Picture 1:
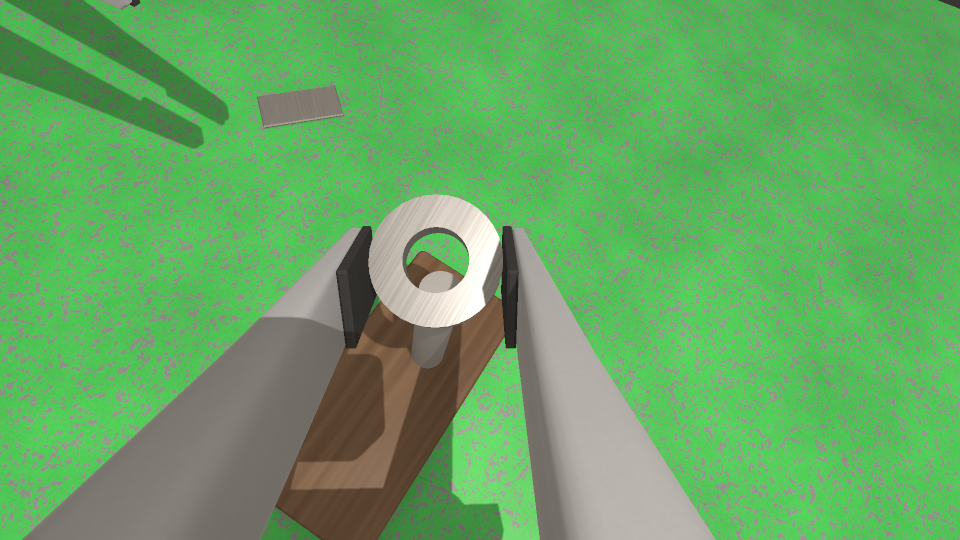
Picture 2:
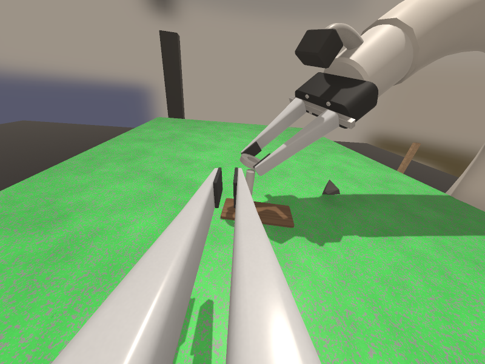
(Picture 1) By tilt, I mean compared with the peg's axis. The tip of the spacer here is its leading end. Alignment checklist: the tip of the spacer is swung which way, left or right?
right
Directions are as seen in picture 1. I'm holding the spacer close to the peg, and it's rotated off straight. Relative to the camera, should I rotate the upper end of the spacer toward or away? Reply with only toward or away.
away
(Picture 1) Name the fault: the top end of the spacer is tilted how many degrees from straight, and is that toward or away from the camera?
17 degrees toward the camera
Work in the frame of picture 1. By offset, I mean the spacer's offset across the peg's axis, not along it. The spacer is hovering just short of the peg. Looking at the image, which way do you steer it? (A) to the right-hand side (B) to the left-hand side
A
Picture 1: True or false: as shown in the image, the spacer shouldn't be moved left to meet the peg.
True
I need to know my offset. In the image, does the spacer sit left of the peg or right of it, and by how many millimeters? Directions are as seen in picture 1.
Left of it, 2.1 mm
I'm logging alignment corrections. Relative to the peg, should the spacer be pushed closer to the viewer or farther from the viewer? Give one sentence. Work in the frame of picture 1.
It should be pushed closer to the viewer.
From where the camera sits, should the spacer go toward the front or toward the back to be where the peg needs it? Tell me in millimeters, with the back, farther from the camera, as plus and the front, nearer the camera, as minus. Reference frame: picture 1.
-2.4 mm
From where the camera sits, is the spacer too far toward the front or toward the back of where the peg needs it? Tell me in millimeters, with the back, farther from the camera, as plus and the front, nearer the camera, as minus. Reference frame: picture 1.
+2.4 mm
